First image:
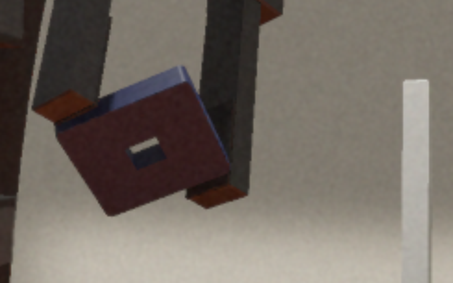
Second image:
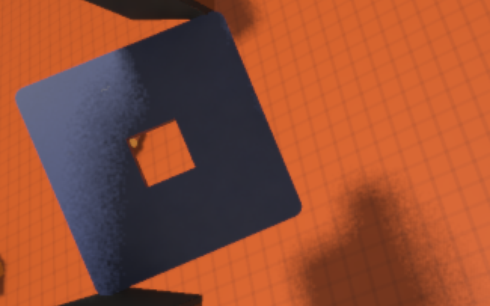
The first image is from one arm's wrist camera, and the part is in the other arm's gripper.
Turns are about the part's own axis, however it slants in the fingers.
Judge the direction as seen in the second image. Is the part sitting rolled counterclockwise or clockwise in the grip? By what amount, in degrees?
counterclockwise, 25 deg

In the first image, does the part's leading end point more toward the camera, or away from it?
toward
